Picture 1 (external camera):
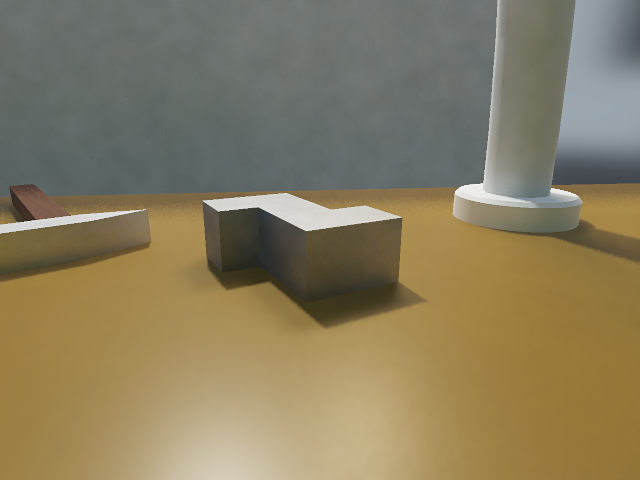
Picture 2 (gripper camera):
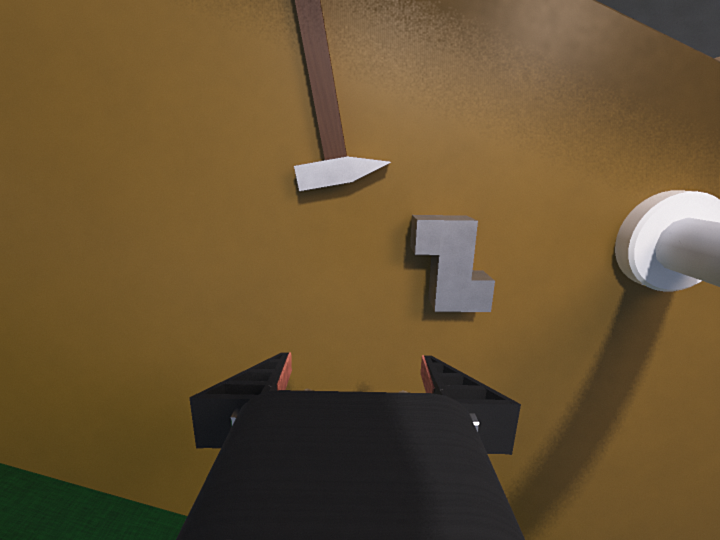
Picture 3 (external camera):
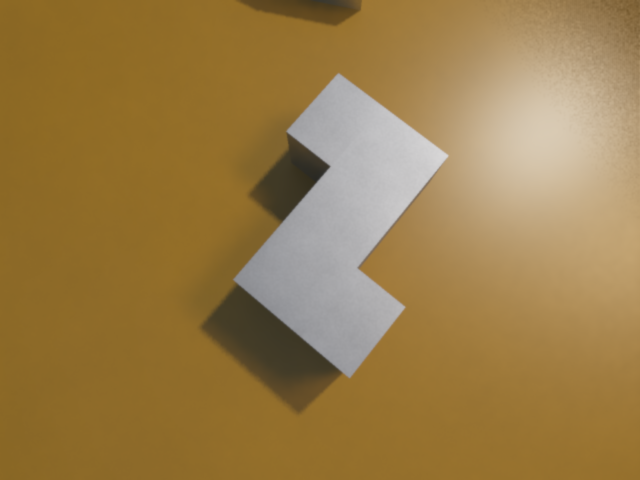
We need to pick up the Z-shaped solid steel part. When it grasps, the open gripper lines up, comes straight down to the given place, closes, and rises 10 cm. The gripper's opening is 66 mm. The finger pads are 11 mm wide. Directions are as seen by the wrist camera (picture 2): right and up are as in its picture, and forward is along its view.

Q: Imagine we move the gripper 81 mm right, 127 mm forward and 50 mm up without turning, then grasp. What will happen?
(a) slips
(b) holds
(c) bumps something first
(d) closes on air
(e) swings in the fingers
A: b

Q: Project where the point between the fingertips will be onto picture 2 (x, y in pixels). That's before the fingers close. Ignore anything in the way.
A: (450, 266)
